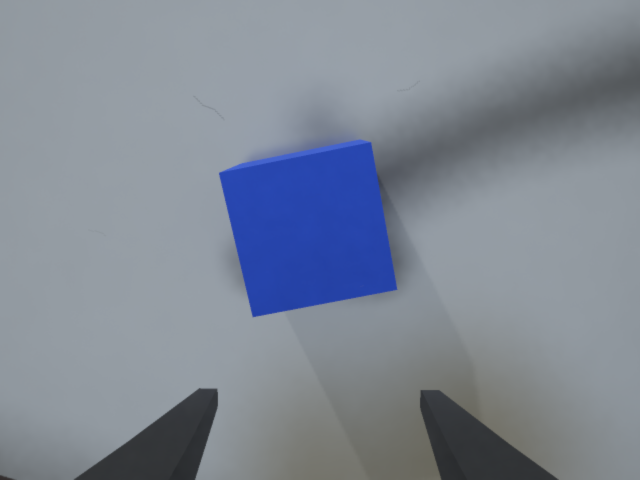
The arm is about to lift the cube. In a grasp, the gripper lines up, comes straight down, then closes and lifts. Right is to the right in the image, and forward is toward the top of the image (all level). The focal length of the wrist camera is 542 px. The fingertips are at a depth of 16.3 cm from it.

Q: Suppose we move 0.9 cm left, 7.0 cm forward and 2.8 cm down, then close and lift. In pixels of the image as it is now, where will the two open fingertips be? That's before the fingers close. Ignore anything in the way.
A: (199, 157) and (385, 159)

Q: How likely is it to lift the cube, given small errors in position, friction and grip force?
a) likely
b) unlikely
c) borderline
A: c

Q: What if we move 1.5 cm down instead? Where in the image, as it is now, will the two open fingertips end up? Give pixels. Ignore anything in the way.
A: (226, 374) and (412, 376)

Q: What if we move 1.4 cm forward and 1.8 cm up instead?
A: (203, 377) and (434, 379)

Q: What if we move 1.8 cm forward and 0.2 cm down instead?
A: (216, 336) and (421, 338)

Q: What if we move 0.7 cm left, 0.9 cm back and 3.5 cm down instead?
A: (217, 374) and (383, 375)

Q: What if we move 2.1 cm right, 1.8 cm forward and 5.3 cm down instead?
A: (293, 290) and (450, 291)

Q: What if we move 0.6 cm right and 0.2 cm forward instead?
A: (236, 390) and (439, 392)
